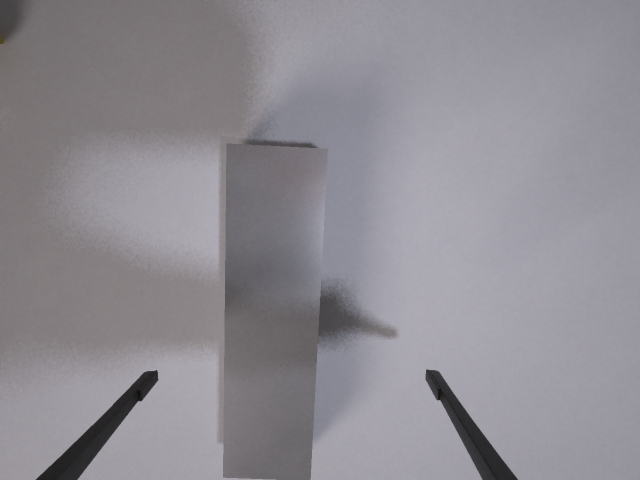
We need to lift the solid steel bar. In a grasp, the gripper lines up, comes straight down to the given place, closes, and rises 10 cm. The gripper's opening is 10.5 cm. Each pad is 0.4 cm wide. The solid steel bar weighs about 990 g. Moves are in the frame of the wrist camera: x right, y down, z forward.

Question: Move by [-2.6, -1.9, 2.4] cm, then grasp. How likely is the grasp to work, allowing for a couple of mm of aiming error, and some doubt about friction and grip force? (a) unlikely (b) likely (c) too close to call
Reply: b

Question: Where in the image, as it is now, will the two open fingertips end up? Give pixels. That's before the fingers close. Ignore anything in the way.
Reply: [124, 314] and [354, 313]

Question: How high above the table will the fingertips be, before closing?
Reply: 0.7 cm
